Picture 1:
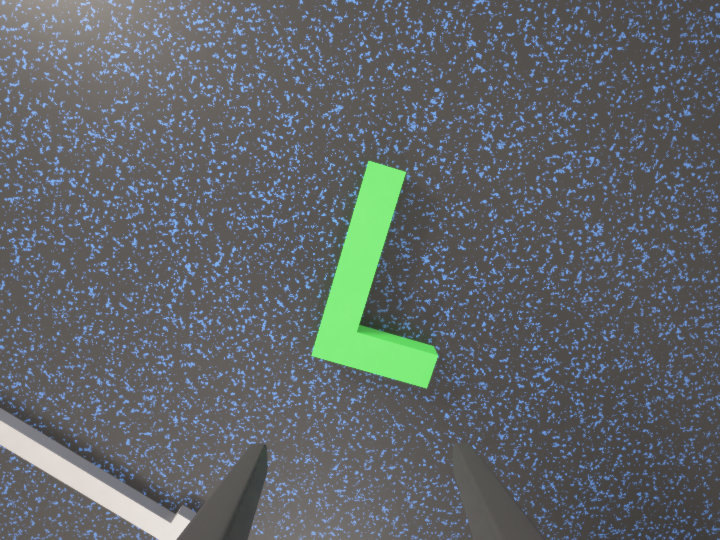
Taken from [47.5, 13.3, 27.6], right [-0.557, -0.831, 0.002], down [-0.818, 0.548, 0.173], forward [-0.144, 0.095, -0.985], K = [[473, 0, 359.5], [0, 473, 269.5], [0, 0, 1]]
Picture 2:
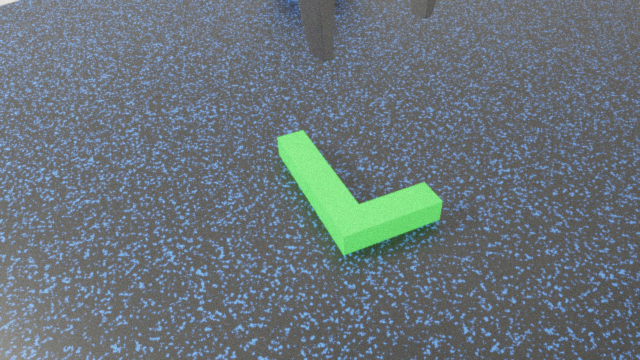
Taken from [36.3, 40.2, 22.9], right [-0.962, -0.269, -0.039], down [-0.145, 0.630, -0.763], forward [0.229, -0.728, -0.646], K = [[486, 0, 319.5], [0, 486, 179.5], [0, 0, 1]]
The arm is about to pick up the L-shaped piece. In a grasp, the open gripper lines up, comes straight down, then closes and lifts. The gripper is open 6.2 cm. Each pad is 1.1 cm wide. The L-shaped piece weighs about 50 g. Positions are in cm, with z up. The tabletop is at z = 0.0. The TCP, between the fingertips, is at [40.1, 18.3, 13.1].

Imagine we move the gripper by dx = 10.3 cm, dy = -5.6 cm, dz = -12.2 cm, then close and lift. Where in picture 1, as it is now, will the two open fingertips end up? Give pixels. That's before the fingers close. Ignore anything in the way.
[283, 134] and [396, 133]

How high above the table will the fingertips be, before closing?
0.9 cm

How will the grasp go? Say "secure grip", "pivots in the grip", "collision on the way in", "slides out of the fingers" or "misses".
misses

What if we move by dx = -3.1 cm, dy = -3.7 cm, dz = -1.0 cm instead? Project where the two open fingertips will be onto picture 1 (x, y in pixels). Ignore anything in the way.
[408, 454] and [582, 454]

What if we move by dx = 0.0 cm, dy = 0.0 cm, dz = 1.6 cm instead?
[256, 487] and [463, 486]

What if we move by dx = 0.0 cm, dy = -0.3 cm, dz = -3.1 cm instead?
[288, 409] and [444, 408]

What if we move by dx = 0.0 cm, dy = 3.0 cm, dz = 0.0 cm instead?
[196, 501] and [378, 500]
